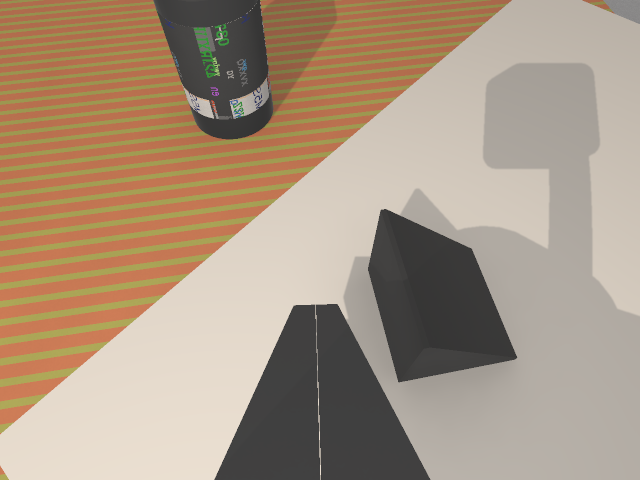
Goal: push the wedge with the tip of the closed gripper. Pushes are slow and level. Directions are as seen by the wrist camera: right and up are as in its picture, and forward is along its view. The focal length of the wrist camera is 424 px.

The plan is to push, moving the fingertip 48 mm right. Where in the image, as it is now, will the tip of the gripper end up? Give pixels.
(463, 322)

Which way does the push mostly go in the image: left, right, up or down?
right

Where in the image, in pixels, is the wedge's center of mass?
(429, 300)

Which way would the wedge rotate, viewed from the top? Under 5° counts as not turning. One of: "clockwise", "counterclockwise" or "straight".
counterclockwise

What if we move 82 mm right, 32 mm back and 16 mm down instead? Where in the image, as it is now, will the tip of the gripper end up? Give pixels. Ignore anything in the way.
(638, 409)

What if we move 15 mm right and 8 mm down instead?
(360, 344)

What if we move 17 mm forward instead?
(316, 312)

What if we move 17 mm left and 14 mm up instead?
(265, 279)
